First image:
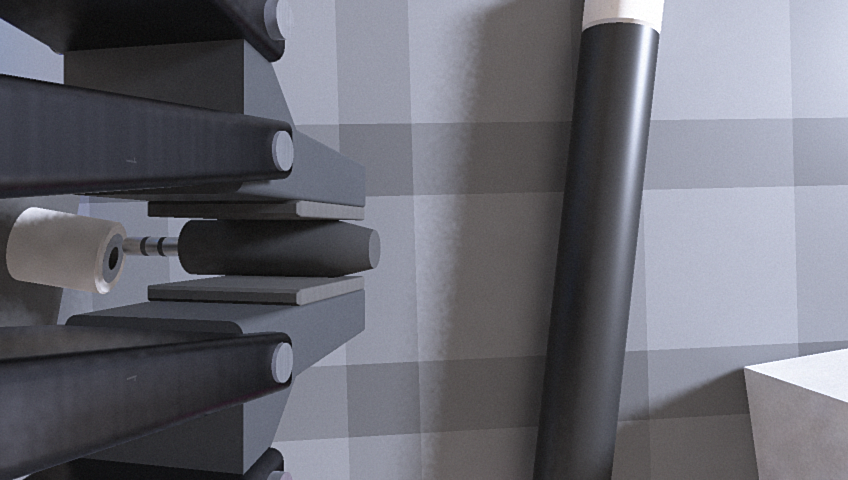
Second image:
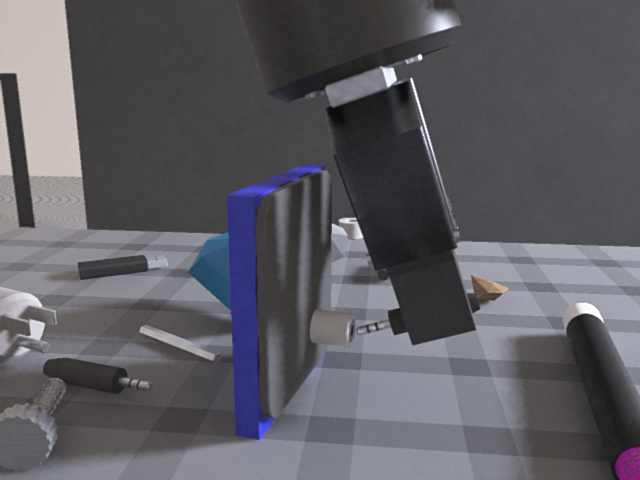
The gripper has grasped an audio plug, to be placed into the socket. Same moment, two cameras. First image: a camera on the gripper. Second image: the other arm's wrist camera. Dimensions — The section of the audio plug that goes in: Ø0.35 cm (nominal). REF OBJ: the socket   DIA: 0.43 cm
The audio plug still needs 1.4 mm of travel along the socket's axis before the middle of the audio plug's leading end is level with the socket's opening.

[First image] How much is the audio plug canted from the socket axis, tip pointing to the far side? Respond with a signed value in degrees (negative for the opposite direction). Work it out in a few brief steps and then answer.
If it were straight, the audio plug would be seen about 71° from end-on
It's seen about 52° from end-on
Its rear end leans 71 - 52 = 19° to the near side, so its tip points to the far side
Answer: 19

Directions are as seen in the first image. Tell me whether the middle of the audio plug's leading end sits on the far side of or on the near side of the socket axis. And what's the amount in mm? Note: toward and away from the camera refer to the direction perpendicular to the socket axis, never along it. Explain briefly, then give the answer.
The first image: tip at [126, 246], socket at [113, 258]
The second image: tip at [357, 331], socket at [352, 330]
Let g be the gap along the axis, d the offset away from the first image's camera, and s the offset downward in the first image
s ≈ -2.6 mm
In the first image it looks 1.7 mm out along the axis: 0.94 g + 0.34 d = 1.7
In the second image it looks 0.1 mm across the axis (down is positive): 0.94 d + 0.33 s = 0.1
Solving: g = 1.4 mm, d = 1.0 mm
Answer: far side, 1.0 mm

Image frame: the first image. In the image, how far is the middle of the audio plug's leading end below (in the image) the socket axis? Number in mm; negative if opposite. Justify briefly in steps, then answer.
Tip at [126, 246], socket at [113, 258]
Gap along the axis ≈ 1.4 mm
Pushed straight in, it lands at [118, 244]
Its miss has a component of 14.1 px toward the top of the picture
Scale that way ≈ 5.51 px/mm
Offset = 14.1 / 5.51 = 2.6 mm
Answer: -2.6

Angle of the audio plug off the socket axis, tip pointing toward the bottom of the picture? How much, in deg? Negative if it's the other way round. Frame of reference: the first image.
8
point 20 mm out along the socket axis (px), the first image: [224, 277]
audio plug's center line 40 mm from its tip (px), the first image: [330, 248]
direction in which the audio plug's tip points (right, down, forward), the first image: [-0.97, -0.01, 0.23]
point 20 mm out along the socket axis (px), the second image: [402, 337]
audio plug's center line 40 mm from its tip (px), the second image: [457, 306]
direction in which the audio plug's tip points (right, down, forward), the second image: [-0.94, 0.27, 0.22]
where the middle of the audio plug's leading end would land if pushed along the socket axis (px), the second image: [353, 331]

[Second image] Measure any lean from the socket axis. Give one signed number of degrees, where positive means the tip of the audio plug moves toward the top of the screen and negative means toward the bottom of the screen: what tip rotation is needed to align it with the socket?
21

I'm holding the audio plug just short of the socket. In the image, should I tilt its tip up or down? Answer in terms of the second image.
Up
